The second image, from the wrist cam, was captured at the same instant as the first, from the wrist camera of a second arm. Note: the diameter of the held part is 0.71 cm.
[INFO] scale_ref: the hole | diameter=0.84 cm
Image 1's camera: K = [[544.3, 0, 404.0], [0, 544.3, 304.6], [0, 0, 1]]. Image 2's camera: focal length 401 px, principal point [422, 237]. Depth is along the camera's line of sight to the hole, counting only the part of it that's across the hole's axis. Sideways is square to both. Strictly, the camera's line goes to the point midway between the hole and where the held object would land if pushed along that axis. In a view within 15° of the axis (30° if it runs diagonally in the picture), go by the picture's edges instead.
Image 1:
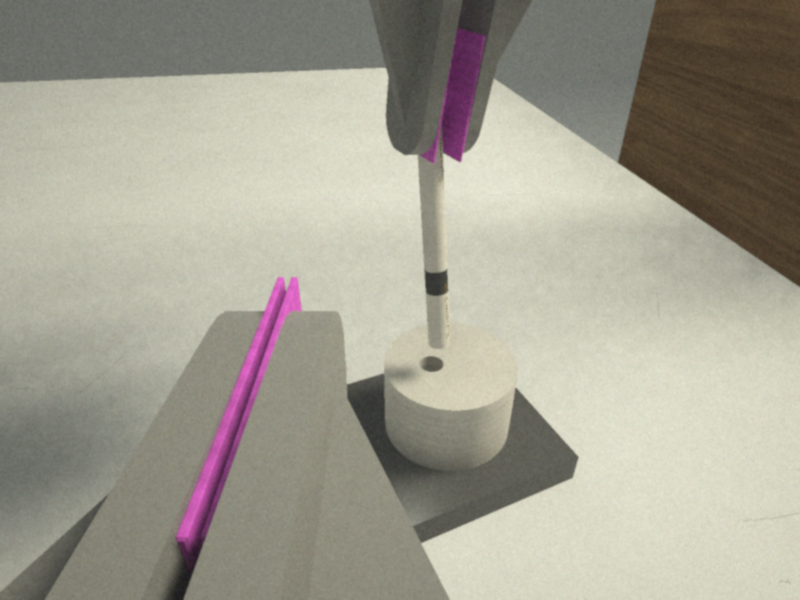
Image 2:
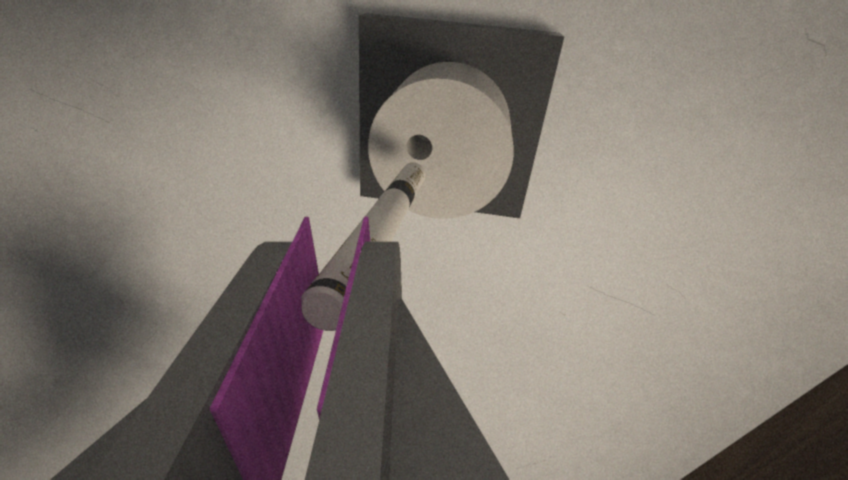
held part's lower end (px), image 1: [439, 344]
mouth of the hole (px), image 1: [431, 363]
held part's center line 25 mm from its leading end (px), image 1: [436, 275]
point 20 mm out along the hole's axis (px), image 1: [433, 317]
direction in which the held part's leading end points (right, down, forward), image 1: [0.07, 0.89, 0.46]
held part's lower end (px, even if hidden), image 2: [413, 173]
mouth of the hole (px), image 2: [419, 147]
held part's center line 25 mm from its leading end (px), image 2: [396, 199]
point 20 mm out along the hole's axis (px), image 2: [408, 172]
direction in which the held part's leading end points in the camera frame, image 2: [0.15, -0.40, 0.91]
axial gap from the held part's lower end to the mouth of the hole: 11.4 mm
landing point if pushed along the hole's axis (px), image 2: [419, 159]
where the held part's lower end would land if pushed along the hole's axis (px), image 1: [438, 370]
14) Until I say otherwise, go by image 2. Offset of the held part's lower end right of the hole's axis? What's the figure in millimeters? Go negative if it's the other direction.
1.6
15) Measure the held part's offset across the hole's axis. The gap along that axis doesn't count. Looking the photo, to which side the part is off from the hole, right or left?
Right
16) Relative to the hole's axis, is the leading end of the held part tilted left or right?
right
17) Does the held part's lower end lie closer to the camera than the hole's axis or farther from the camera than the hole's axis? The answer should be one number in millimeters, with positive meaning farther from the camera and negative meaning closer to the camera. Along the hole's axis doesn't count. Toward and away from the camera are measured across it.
3.7
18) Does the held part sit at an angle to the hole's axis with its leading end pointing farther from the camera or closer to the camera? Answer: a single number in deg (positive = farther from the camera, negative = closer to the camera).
8
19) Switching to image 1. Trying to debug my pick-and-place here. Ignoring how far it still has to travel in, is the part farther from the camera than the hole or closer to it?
Closer
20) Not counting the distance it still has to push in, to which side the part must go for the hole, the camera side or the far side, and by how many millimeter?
To the far side, 3.3 mm.
